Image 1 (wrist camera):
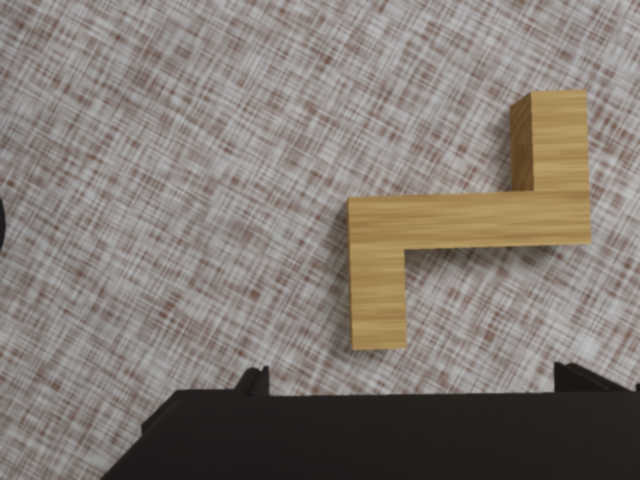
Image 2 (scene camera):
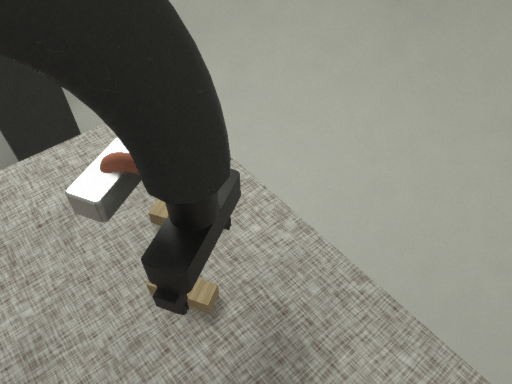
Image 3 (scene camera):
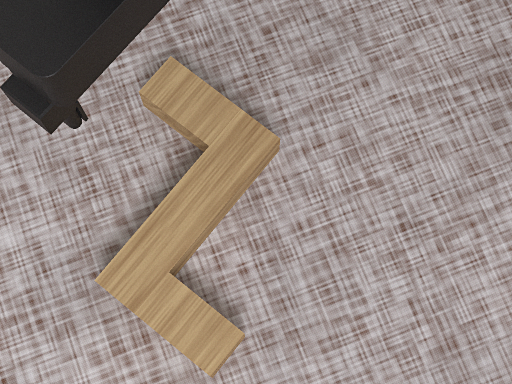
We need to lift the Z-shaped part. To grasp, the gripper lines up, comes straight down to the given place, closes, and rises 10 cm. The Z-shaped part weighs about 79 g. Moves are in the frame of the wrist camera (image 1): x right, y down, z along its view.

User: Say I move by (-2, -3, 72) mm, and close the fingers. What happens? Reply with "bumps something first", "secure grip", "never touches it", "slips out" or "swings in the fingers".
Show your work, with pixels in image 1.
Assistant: Open fingertips: (284, 327) and (463, 324)
Their height above the table: 7 mm
Way in: clear.
The fingers overlap it by 14 mm from their tips.
Width at the pads: 26 mm
Once gripped, the pads press on it head-on.
Weight: about 79 g
Center of mass: (460, 221), 73 mm horizontally from the middle of where it's gripped
The pads can hold that.
Answer: secure grip

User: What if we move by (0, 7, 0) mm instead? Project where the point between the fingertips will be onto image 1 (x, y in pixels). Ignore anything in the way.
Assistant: (410, 405)

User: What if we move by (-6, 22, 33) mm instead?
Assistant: (376, 402)

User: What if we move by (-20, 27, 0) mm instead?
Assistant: (352, 463)

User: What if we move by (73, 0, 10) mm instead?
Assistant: (598, 373)

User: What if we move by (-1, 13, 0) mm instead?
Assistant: (406, 422)

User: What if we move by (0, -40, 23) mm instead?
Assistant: (396, 263)

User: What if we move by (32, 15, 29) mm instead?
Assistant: (469, 392)

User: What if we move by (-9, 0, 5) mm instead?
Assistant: (381, 377)
